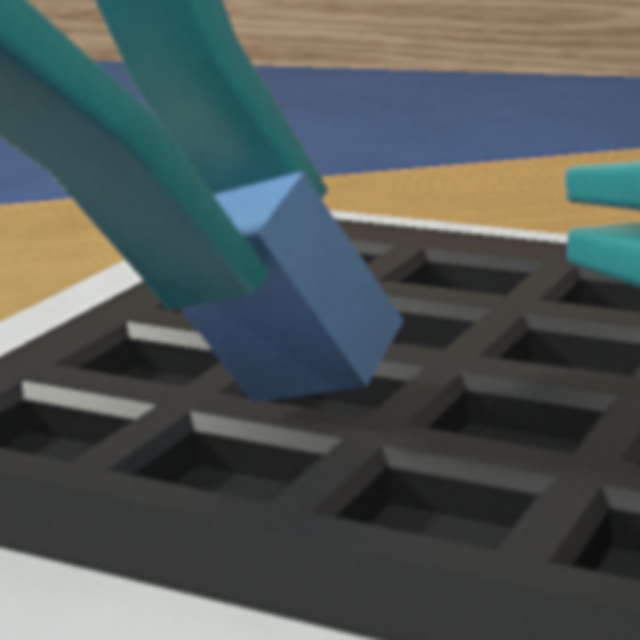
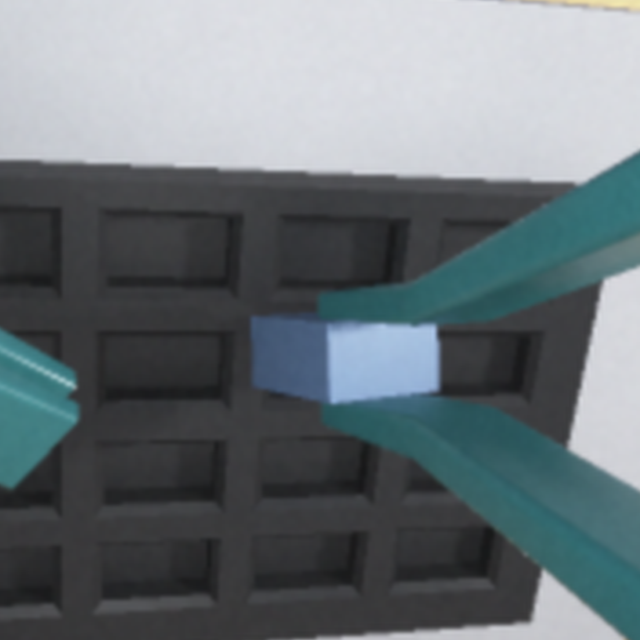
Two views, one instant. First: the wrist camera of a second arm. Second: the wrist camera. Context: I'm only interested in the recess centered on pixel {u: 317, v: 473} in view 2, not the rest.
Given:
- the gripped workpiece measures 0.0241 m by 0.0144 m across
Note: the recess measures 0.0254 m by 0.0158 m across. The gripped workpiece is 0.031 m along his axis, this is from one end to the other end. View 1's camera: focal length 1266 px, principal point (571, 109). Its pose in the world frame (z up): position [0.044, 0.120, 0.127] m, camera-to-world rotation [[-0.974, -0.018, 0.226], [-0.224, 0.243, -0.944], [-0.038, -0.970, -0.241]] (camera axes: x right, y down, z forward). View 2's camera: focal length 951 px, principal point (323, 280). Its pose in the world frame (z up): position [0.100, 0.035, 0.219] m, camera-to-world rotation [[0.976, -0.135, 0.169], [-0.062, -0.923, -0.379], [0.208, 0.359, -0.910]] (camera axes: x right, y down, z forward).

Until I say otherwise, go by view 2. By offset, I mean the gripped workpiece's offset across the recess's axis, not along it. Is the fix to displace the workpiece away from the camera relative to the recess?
Yes
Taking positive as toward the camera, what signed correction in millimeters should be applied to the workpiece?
-37.3 mm
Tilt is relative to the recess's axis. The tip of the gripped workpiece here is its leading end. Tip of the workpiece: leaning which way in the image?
Left
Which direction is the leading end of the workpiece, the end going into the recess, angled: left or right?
left
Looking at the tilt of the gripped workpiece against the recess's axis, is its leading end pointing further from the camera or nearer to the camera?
further
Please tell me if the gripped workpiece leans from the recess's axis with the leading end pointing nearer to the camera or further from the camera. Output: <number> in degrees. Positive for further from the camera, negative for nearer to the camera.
12
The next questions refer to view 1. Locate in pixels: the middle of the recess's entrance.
(399, 319)
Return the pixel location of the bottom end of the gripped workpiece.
(328, 362)
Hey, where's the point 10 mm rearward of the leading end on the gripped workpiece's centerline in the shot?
(295, 316)
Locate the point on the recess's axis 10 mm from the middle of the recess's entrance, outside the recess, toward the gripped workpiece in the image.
(395, 270)
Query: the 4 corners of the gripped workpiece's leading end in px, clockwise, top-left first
(293, 340), (403, 321), (366, 386), (252, 402)
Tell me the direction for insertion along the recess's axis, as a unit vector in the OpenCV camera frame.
[0.04, 0.97, 0.24]
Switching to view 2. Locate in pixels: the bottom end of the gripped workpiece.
(303, 347)
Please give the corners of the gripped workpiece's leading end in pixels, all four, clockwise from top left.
(250, 316), (350, 310), (352, 376), (253, 386)
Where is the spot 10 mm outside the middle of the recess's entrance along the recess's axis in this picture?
(326, 497)
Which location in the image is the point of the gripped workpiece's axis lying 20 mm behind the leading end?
(353, 353)
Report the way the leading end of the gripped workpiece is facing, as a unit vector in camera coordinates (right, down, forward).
[-0.51, 0.00, 0.86]
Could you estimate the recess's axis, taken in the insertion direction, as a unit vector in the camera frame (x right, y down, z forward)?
[-0.21, -0.36, 0.91]
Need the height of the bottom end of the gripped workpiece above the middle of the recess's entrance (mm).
9.1
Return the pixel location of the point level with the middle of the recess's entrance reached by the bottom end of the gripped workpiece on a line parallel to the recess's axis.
(295, 329)
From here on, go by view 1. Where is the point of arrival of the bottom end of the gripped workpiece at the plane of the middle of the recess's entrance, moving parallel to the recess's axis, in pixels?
(332, 413)
